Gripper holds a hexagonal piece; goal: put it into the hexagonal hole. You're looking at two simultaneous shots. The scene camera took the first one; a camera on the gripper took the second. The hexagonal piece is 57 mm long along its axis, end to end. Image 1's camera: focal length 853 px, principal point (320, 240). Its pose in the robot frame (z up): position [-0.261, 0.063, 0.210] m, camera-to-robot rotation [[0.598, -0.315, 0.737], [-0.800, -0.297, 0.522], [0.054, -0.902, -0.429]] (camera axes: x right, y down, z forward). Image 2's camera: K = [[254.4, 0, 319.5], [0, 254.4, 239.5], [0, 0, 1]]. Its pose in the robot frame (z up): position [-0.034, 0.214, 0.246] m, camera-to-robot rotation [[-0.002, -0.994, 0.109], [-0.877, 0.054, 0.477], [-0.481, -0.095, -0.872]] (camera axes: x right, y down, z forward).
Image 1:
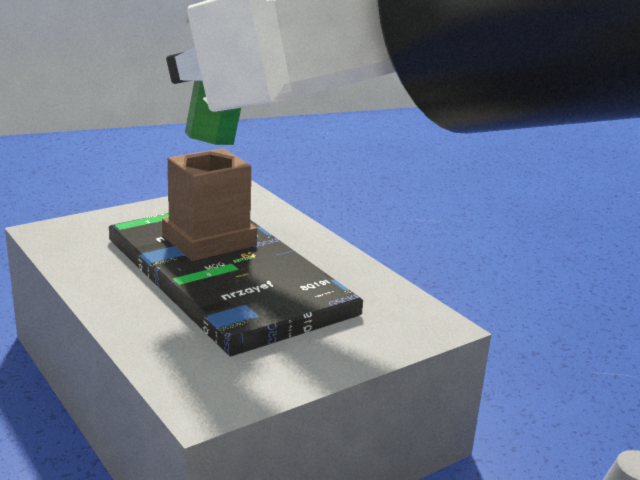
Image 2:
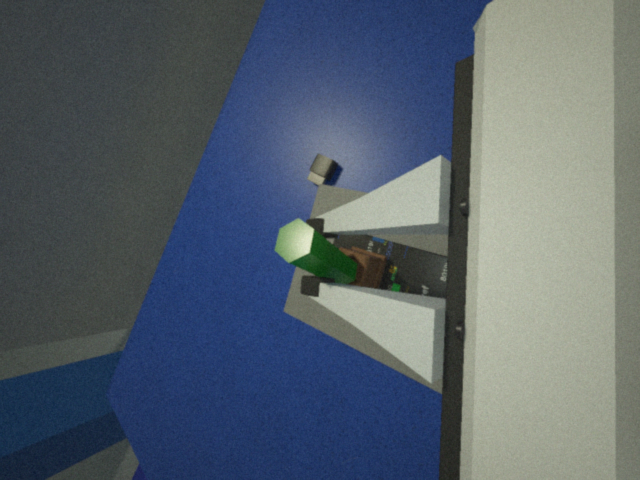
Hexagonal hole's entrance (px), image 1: (209, 161)
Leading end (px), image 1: (209, 138)
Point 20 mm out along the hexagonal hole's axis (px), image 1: (209, 110)
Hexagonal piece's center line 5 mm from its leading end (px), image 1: (211, 125)
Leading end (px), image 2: (342, 270)
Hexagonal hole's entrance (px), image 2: (348, 270)
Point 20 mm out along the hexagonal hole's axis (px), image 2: (335, 270)
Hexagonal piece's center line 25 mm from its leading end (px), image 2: (325, 260)
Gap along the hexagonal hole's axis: 9 mm
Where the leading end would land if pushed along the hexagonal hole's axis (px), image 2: (348, 270)
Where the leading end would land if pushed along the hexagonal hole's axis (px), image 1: (209, 161)
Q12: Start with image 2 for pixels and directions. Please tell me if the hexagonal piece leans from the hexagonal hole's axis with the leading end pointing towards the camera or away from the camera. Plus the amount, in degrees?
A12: 3 degrees away
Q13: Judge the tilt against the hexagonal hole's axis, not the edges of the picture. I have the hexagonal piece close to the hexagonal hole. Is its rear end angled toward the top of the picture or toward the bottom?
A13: Top
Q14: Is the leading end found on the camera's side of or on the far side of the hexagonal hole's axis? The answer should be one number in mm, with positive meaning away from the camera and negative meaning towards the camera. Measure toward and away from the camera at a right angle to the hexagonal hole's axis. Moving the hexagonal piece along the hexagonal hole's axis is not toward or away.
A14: 0
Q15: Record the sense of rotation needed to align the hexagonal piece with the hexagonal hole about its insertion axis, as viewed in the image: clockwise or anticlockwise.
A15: clockwise
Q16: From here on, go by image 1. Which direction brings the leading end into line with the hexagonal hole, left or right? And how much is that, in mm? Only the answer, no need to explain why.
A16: 0 mm
